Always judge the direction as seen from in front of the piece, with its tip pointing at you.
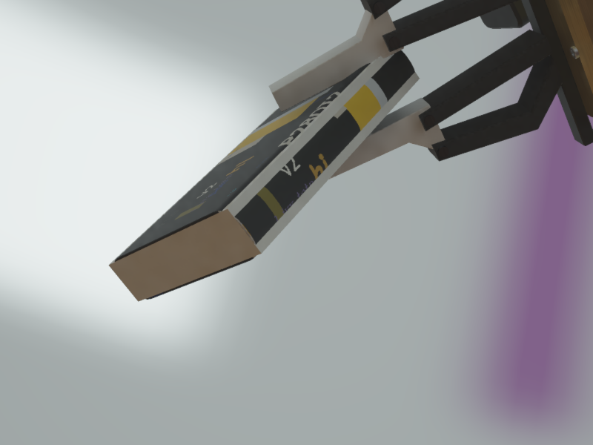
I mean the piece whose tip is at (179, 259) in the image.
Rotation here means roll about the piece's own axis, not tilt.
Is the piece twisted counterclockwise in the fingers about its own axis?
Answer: yes

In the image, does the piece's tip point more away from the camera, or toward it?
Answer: toward

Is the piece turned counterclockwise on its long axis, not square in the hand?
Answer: yes
